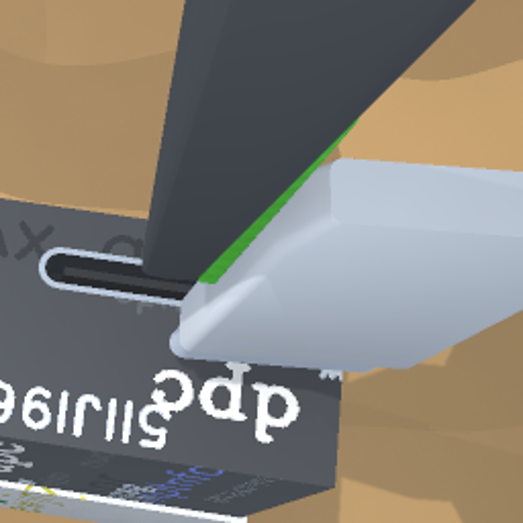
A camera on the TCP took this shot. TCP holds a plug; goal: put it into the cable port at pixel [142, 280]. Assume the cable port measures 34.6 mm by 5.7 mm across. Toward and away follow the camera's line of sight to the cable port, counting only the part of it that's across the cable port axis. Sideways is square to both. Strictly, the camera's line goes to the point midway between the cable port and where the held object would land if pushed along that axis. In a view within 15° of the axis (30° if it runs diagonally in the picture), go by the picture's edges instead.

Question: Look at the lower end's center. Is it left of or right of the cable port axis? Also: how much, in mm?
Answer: 24.3 mm right
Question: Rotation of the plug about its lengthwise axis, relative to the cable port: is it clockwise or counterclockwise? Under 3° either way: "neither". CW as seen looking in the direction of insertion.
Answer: Counterclockwise
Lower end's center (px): (272, 351)
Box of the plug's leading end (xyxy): [171, 328, 373, 374]
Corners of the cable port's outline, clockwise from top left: (49, 251), (239, 279), (236, 309), (45, 280)
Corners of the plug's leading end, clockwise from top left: (171, 328), (372, 344), (373, 374), (171, 357)
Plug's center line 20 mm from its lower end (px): (339, 299)
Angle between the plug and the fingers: 0°
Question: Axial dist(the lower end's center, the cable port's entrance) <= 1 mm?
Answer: No
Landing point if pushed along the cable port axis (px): (257, 362)
